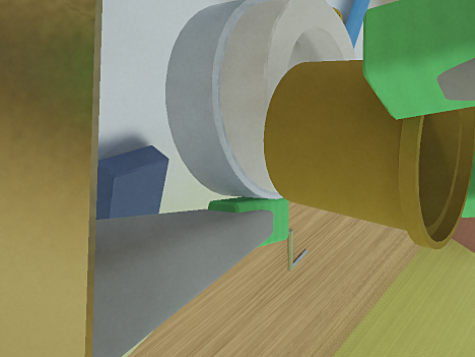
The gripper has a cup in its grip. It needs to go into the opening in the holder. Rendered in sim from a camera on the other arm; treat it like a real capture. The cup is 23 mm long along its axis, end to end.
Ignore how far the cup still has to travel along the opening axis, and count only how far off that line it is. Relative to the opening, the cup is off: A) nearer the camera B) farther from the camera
A

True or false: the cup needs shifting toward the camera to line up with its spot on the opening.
False
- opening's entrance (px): x=322, y=94
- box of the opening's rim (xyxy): [286, 27, 350, 161]
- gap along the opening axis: 9.4 mm
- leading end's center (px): x=307, y=132
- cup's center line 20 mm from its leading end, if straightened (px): x=430, y=130
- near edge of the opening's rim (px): x=286, y=94
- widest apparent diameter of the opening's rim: 135 px
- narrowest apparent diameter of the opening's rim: 64 px
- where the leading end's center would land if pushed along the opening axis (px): x=260, y=133
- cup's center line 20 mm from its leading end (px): x=428, y=145

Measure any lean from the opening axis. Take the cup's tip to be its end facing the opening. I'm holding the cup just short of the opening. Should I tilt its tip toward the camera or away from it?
Toward the camera.

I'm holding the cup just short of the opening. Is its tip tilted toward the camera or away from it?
Away from the camera.
